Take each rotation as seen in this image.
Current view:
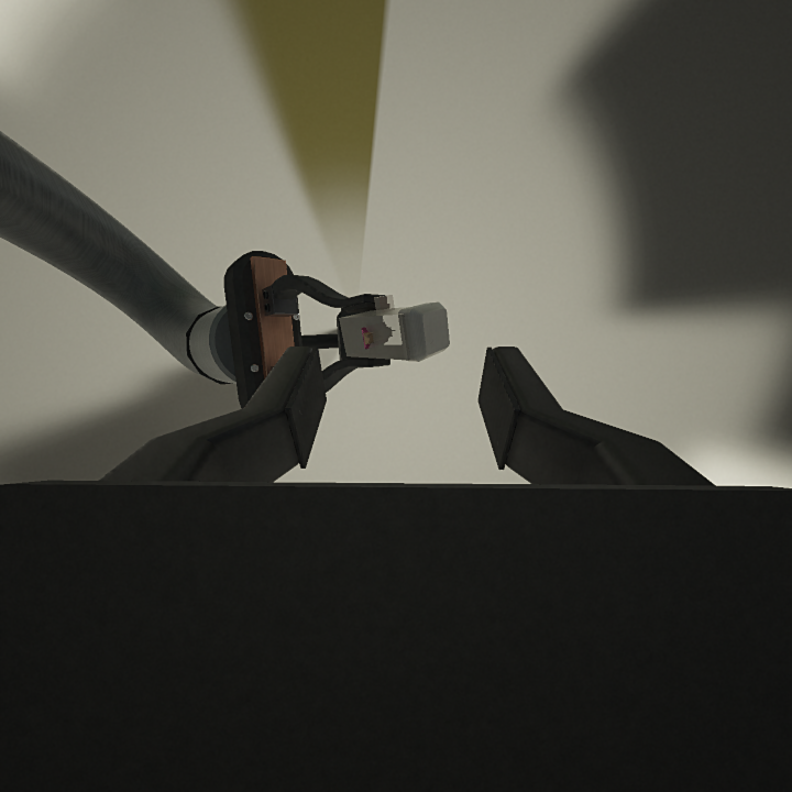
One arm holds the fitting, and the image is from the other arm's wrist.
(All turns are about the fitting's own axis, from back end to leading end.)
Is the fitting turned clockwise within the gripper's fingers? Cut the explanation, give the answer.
no
